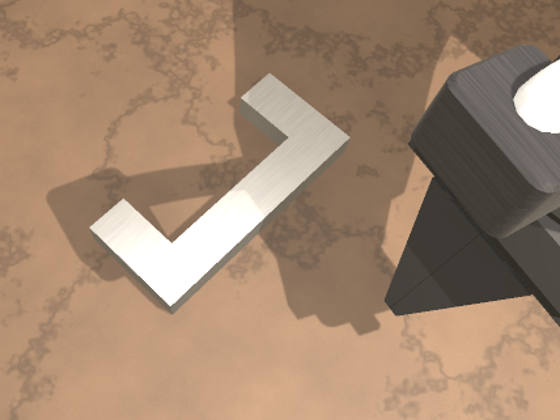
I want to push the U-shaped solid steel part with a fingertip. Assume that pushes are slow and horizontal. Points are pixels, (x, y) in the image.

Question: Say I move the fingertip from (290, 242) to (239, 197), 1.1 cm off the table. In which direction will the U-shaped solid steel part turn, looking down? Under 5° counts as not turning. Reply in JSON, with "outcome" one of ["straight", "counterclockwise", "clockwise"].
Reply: {"outcome": "straight"}
